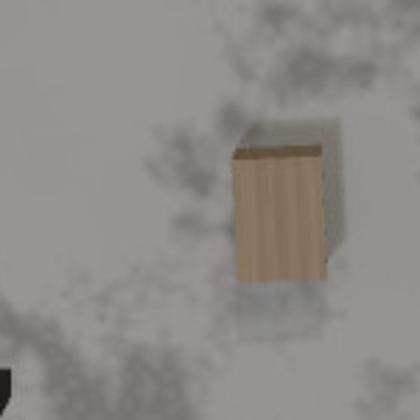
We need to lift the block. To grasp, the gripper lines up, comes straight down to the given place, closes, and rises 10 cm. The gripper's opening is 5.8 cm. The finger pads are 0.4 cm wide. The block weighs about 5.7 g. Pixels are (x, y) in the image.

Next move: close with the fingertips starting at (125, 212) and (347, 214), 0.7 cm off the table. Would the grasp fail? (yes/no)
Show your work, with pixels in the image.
Way in: clear.
The fingers overlap it by 0.6 cm from their tips.
Width at the pads: 2.2 cm
Once gripped, the pads press on it head-on.
Weight: about 5.7 g
Center of mass: (280, 212), 0.0 cm horizontally from the middle of where it's gripped
The pads can hold that.
Answer: no
